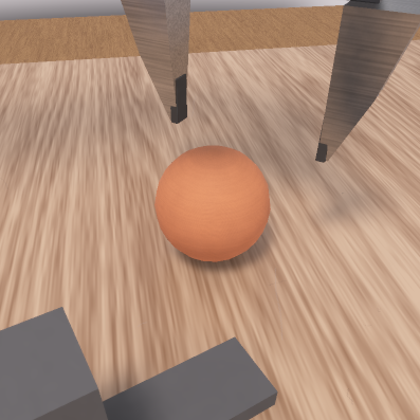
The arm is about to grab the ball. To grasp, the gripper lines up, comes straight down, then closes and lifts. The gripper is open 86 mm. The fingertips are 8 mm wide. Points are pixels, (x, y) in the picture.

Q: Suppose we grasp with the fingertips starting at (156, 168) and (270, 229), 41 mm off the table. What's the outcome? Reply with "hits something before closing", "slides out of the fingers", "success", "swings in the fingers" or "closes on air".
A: success
